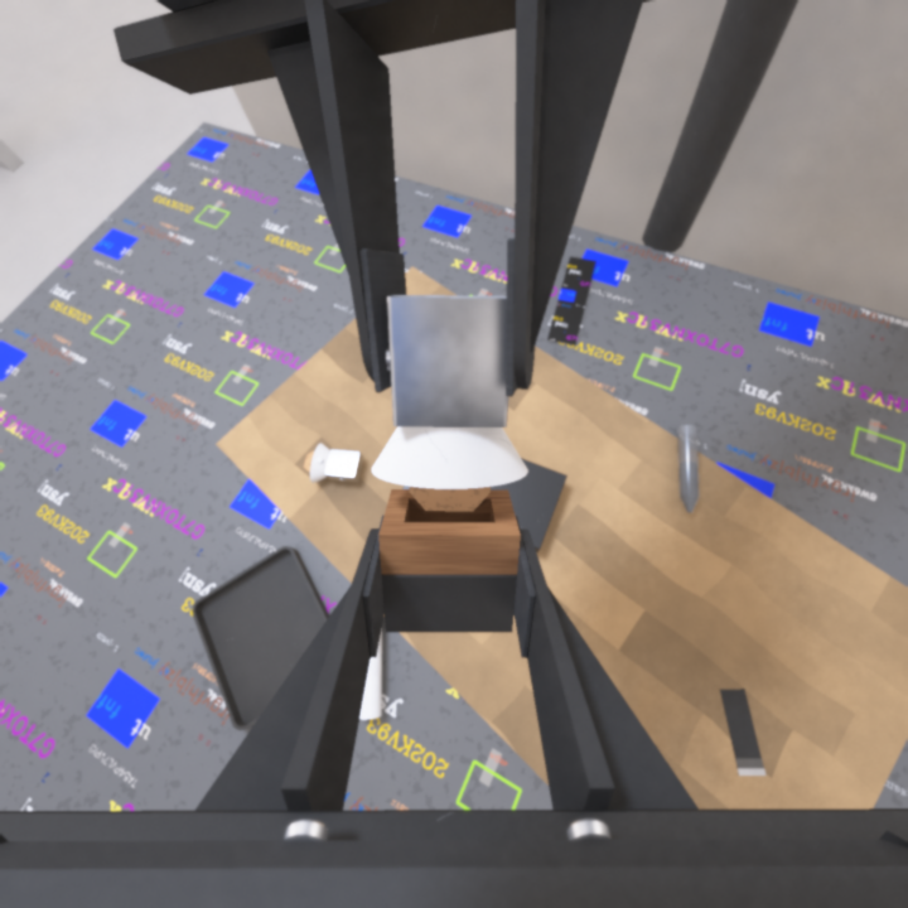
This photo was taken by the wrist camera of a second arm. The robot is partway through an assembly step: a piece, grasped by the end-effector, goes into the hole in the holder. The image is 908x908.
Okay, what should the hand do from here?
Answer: It's lined up and straight, so push it straight in.
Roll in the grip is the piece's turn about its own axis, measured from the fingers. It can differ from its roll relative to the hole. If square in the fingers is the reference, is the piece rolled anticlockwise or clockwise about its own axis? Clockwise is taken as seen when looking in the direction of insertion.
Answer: Anticlockwise
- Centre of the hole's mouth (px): (449, 510)
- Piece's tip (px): (449, 505)
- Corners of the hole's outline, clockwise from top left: (408, 498), (491, 498), (495, 522), (404, 522)
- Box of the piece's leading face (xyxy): [426, 500, 473, 511]
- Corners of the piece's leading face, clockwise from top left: (427, 500), (472, 500), (473, 511), (426, 510)
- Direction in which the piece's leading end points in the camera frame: [-0.01, 0.92, 0.38]
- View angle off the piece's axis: 60°
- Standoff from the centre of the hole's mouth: 1 mm
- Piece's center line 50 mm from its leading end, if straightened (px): (450, 309)
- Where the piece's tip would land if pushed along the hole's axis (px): (449, 508)
